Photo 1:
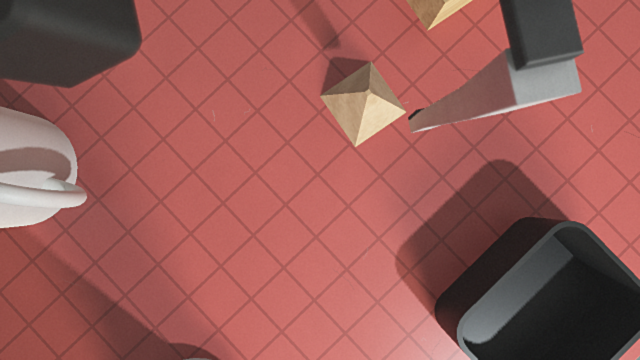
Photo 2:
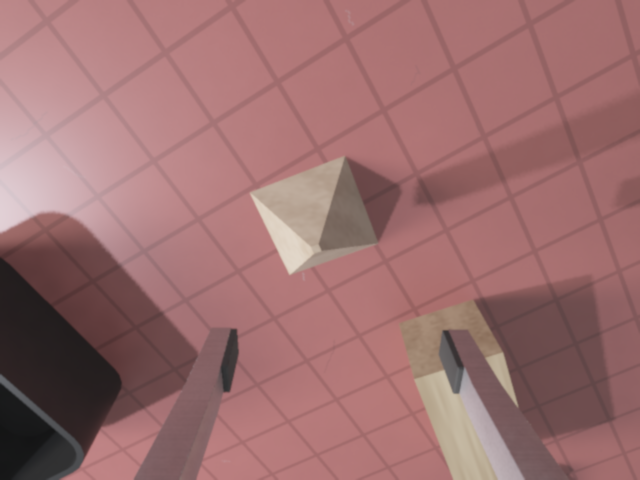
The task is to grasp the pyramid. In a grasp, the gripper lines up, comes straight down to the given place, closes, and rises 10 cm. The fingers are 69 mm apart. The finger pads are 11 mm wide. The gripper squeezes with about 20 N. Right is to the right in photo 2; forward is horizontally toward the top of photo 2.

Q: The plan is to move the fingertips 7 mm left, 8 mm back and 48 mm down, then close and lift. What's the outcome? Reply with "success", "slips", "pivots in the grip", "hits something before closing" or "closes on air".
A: closes on air

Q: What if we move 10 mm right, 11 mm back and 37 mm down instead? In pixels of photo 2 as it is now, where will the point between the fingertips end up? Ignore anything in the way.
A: (359, 308)

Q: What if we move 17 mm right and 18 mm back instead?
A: (384, 381)

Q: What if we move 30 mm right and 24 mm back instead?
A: (420, 395)
